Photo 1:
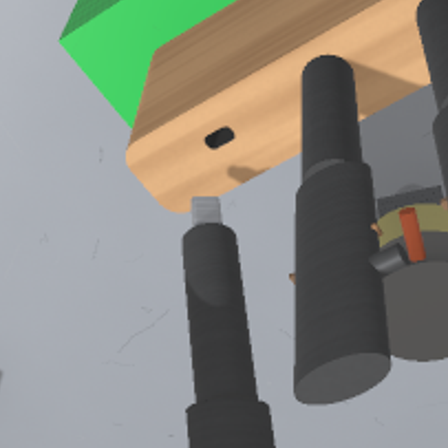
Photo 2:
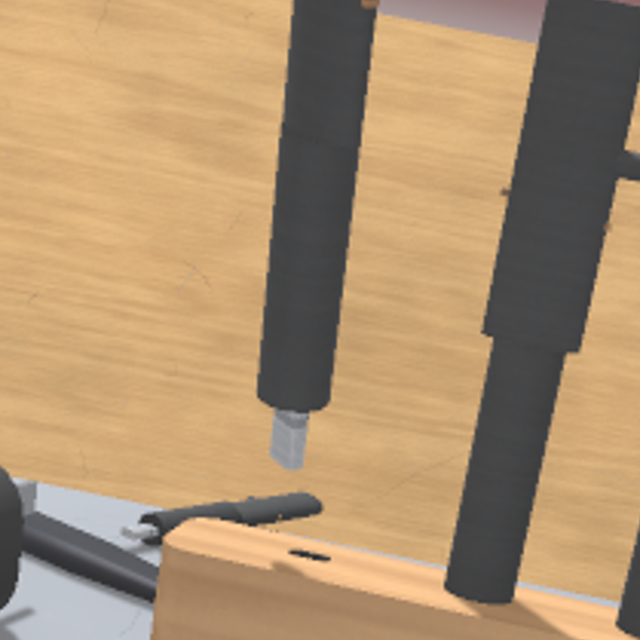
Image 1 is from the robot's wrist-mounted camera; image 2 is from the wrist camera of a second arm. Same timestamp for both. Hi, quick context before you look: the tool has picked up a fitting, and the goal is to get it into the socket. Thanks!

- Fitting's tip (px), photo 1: (204, 200)
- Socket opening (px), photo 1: (219, 138)
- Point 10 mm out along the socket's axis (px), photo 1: (215, 174)
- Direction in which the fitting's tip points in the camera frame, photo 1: [-0.13, -0.70, 0.71]
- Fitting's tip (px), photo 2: (286, 461)
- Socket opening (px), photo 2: (309, 555)
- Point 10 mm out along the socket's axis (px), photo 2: (323, 470)
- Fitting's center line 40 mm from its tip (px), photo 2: (325, 87)
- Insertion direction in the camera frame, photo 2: [-0.18, 0.91, 0.37]
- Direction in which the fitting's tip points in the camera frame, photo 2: [-0.13, 0.79, 0.59]
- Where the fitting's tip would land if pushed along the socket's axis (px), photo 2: (271, 553)
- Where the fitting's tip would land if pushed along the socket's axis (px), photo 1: (210, 161)
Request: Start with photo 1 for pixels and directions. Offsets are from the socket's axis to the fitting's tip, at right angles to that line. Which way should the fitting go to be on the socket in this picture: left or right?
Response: right
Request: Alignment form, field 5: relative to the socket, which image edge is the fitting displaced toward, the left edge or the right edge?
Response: Left edge
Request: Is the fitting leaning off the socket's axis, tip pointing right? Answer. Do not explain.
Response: No
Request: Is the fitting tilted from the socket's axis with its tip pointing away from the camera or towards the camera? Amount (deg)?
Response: Towards, 11 degrees
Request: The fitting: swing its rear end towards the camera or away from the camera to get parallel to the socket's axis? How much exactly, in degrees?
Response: Towards, 11 degrees
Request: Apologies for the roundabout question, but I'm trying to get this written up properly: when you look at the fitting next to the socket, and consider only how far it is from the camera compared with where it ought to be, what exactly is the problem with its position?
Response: It's too far from the camera
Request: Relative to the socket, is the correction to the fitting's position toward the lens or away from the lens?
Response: Toward the lens
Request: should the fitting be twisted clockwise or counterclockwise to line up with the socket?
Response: counterclockwise
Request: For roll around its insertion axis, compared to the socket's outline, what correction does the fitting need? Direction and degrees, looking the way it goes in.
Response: Counterclockwise 41°
